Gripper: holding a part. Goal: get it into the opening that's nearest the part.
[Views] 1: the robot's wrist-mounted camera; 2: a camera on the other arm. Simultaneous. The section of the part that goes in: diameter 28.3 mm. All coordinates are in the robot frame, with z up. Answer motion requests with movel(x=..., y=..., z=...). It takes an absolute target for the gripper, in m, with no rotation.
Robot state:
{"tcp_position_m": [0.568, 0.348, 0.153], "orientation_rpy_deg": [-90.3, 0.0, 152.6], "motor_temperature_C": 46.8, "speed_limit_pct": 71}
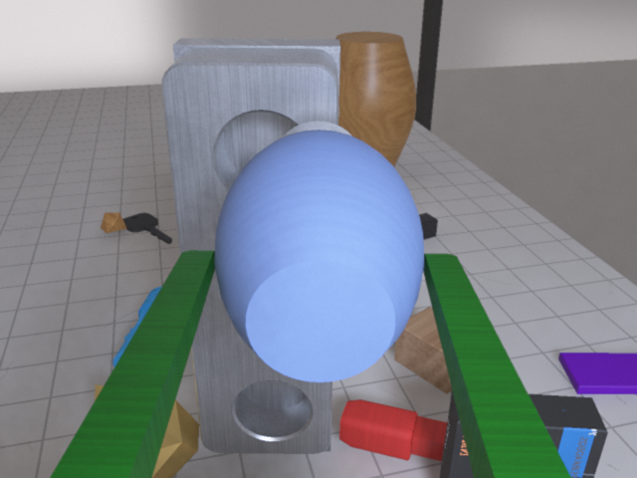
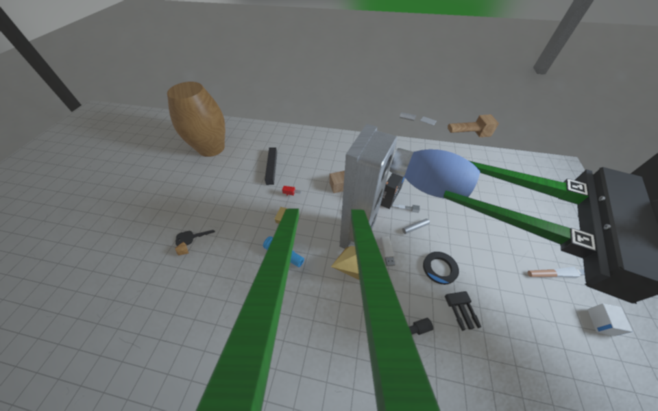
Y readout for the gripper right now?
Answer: 0.348 m
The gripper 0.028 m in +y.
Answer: movel(x=0.568, y=0.376, z=0.153)
